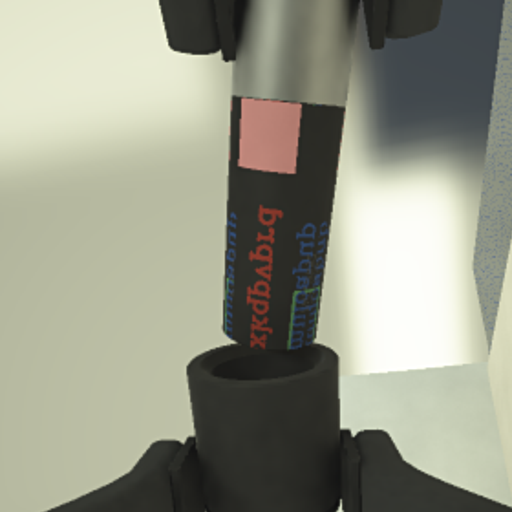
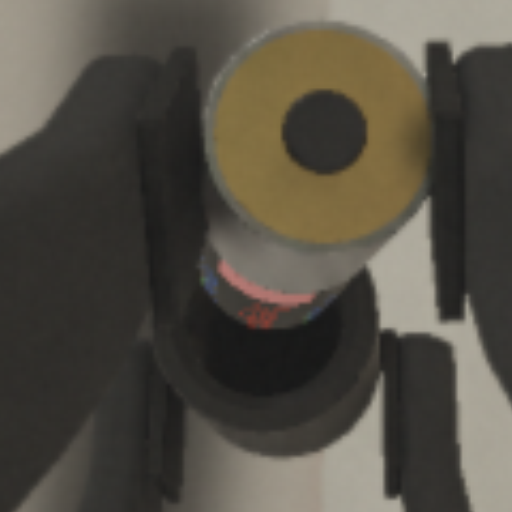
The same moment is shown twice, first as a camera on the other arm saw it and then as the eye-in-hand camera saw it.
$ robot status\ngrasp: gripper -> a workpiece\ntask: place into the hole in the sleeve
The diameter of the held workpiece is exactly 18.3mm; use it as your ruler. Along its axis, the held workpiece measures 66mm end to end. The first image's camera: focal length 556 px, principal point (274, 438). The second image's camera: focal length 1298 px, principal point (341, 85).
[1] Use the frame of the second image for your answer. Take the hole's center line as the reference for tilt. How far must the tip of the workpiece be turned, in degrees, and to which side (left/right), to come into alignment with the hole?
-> 9 degrees, right

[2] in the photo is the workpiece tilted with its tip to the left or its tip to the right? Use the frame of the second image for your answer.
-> left

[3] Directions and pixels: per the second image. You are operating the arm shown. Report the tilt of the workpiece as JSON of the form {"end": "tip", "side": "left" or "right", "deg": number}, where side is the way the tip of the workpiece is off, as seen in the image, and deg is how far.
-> {"end": "tip", "side": "left", "deg": 9}

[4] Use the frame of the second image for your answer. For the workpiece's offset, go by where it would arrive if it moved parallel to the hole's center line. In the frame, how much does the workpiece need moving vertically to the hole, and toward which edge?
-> 7 mm, toward the bottom edge

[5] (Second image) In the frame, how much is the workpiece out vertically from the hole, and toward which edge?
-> 7 mm, toward the top edge

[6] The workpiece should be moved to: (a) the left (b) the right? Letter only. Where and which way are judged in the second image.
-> a

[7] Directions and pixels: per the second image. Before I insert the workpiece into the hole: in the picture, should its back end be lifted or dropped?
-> Lifted
